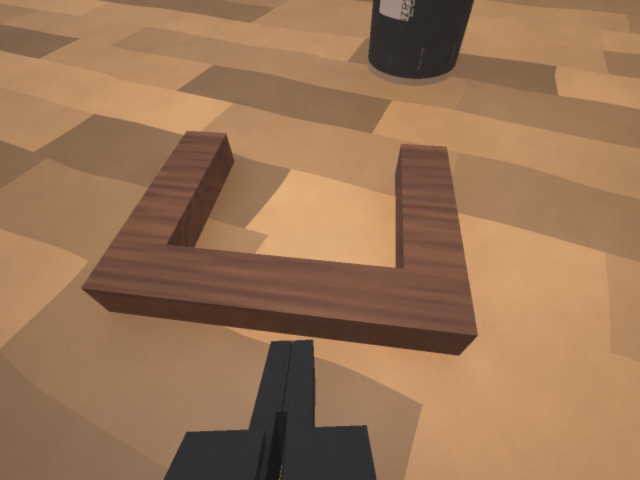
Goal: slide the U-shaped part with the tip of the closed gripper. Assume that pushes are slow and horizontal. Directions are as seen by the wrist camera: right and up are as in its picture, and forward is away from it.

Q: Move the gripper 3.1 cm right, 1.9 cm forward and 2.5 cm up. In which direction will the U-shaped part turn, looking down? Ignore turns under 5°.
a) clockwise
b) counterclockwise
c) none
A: b
